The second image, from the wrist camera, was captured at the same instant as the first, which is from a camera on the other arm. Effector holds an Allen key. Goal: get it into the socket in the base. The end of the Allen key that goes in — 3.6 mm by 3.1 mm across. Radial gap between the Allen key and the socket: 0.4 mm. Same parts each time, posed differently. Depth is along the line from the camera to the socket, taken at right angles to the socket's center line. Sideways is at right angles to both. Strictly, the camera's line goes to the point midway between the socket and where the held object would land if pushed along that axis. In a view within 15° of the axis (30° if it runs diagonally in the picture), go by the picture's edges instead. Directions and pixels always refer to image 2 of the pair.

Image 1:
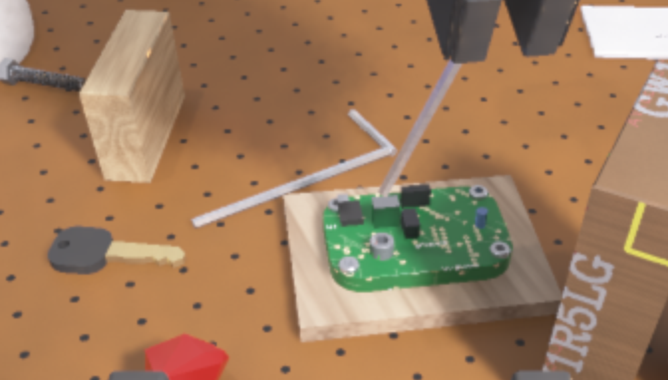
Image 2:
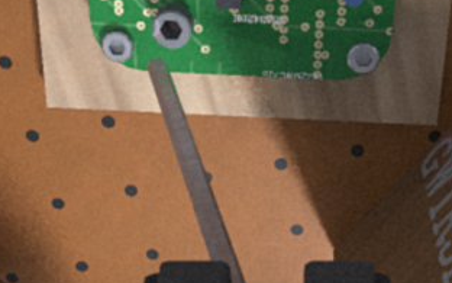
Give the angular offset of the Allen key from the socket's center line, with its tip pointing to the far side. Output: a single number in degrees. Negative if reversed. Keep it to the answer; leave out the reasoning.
-3
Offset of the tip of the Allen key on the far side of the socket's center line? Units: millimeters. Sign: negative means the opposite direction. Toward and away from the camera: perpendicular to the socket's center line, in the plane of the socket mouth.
0
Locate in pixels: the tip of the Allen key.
[156, 65]
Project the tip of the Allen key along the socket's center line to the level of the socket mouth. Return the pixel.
[171, 30]
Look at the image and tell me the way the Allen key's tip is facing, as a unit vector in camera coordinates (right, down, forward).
[-0.30, -0.63, 0.72]

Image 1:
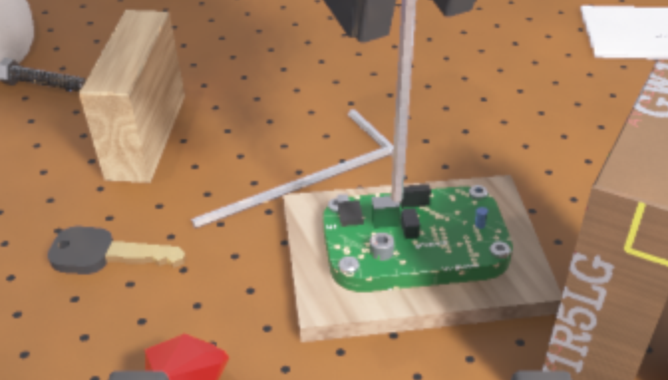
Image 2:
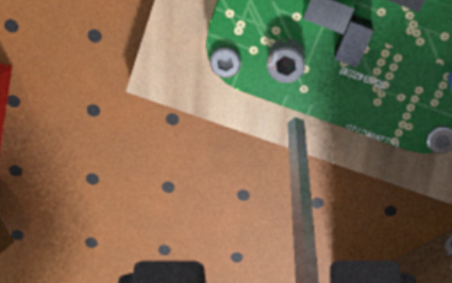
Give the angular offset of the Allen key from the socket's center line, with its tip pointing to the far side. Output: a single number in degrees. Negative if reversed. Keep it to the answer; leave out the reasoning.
2
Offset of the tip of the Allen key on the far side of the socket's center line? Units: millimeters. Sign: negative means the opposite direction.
4
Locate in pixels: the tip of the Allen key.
[296, 125]
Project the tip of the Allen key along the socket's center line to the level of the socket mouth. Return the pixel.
[297, 85]
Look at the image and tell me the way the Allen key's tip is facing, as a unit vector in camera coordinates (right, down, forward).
[-0.05, -0.48, 0.88]
